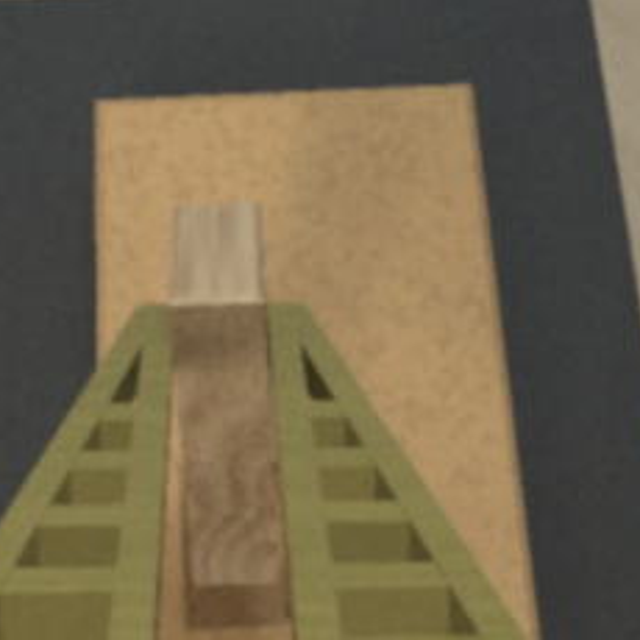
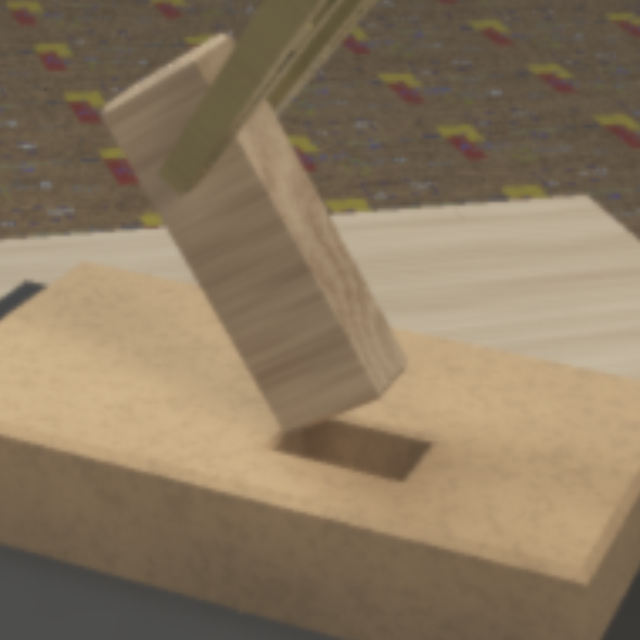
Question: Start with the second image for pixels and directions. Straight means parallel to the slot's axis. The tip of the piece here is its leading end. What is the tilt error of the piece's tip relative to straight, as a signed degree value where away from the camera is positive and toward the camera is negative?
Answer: -12°

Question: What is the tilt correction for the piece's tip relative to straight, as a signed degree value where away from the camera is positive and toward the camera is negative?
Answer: +12°

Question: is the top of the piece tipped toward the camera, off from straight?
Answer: no

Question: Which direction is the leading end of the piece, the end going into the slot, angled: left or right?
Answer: right

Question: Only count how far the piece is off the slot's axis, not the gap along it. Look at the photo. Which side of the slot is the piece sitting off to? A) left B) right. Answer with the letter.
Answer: A
